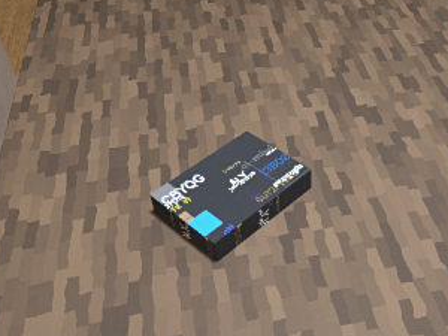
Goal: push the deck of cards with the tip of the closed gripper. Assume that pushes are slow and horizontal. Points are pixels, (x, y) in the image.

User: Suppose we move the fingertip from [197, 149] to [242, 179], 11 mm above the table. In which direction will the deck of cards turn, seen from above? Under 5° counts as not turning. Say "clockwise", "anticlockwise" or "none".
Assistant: clockwise
